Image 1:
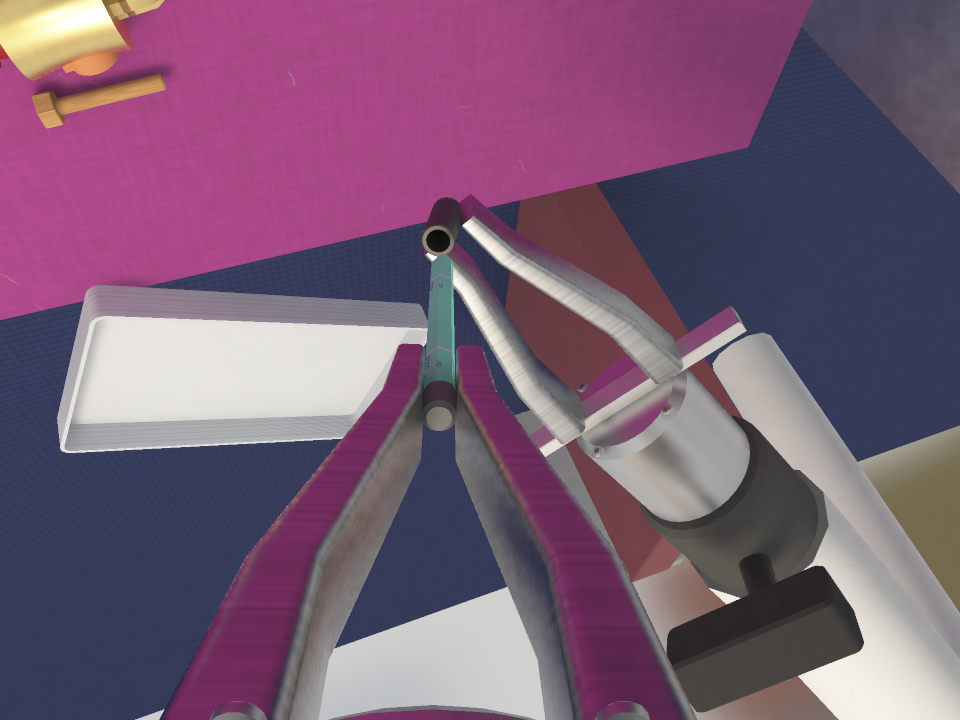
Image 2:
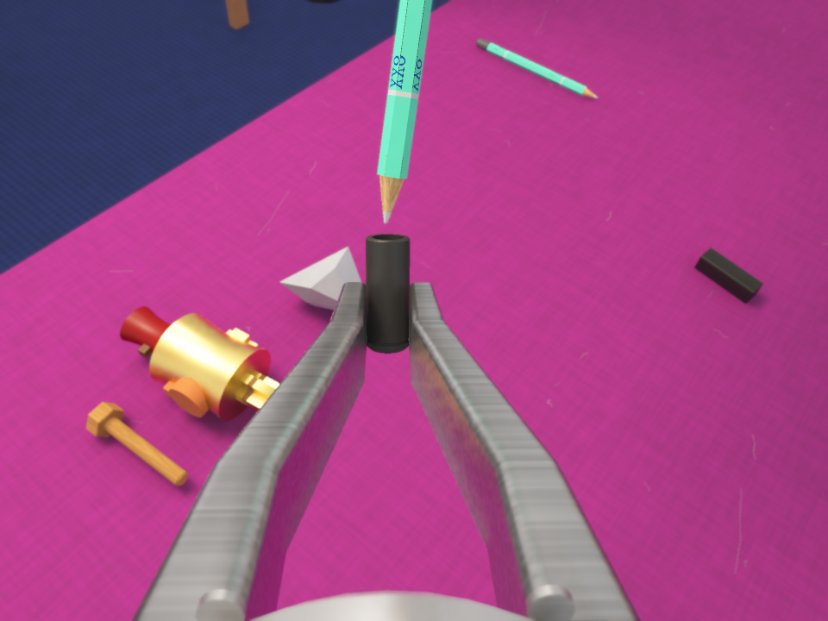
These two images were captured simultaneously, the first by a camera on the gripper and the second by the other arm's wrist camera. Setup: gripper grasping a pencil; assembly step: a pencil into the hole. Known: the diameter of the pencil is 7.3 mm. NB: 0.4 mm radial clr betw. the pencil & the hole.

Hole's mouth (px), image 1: (438, 241)
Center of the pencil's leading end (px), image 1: (442, 254)
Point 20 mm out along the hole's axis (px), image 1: (430, 264)
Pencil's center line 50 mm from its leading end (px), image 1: (441, 309)
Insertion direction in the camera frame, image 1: [0.07, -0.49, 0.87]
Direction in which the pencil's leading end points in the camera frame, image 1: [-0.04, -0.42, 0.91]
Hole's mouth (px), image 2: (387, 237)
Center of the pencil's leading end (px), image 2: (385, 223)
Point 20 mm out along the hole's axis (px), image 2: (388, 157)
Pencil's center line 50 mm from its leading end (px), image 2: (415, 8)
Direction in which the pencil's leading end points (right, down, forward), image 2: [-0.15, 0.95, 0.27]
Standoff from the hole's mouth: 4 mm
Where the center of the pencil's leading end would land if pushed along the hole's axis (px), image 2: (385, 239)
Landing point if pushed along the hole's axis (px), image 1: (444, 249)
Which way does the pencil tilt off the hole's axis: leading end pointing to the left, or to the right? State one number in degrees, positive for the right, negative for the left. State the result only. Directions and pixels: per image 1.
-4
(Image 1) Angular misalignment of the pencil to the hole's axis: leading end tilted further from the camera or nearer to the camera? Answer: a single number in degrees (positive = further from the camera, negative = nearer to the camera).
6
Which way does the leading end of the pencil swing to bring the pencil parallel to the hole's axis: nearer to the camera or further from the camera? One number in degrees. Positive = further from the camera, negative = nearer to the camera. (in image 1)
-6
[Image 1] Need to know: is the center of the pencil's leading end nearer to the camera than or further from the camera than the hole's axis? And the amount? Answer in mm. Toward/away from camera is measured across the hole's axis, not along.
Further, 2 mm
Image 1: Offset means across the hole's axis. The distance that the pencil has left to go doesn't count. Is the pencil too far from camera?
Yes
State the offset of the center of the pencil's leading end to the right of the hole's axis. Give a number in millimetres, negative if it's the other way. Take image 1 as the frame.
3
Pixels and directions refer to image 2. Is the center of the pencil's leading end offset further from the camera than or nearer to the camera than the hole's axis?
Nearer
